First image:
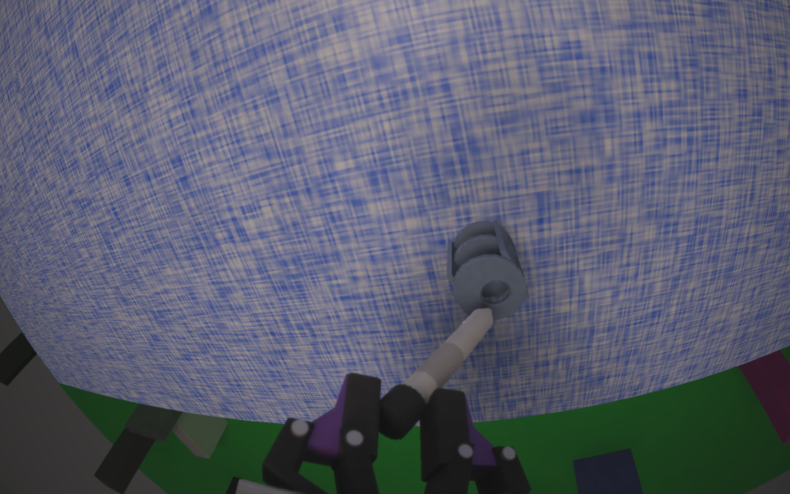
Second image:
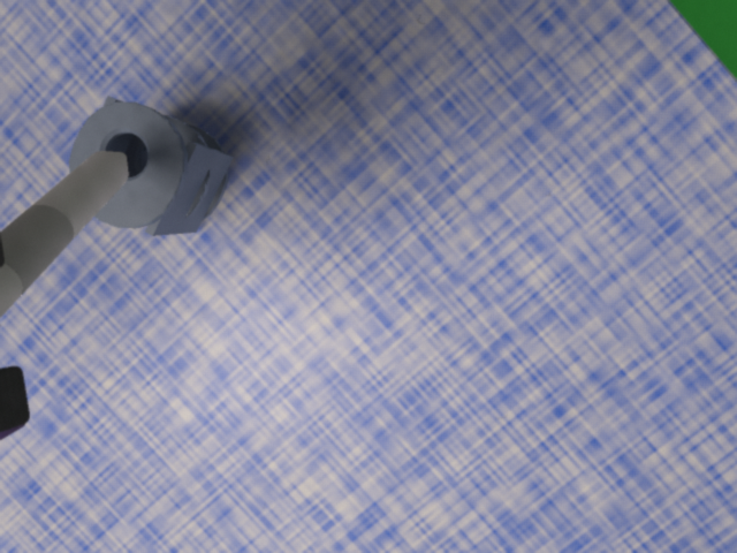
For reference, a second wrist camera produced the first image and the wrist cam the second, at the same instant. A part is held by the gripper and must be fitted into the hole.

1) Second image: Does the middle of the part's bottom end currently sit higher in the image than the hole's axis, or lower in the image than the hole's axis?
lower
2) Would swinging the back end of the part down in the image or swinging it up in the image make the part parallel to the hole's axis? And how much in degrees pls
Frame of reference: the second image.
up, 26 degrees
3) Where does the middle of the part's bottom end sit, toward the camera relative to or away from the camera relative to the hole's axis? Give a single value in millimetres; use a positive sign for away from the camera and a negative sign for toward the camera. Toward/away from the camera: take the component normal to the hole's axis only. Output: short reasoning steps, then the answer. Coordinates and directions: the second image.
The second image: tip at [121, 156], hole at [124, 154]
The first image: tip at [489, 310], hole at [495, 294]
Let g be the gap along the axis, d the offset away from the second image's camera, and s the offset downward in the second image
s ≈ 0.9 mm
In the second image it looks 0.7 mm out along the axis: 0.49 g + 0.87 d = 0.7
In the first image it looks 7.7 mm out along the axis: 0.59 g - 0.45 d - 0.67 s = 7.7
Solving: g = 10.3 mm, d = -5.0 mm
=> -5.0
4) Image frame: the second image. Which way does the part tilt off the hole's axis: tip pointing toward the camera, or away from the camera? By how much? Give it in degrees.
away, 10 degrees
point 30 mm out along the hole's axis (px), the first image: [501, 332]
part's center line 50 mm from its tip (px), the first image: [445, 361]
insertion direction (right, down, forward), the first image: [0.13, -0.48, 0.87]
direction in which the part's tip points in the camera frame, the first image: [0.55, -0.26, 0.79]
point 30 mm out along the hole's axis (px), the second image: [65, 141]
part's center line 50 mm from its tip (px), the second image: [36, 238]
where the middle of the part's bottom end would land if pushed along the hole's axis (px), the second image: [138, 160]
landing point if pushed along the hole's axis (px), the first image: [487, 298]
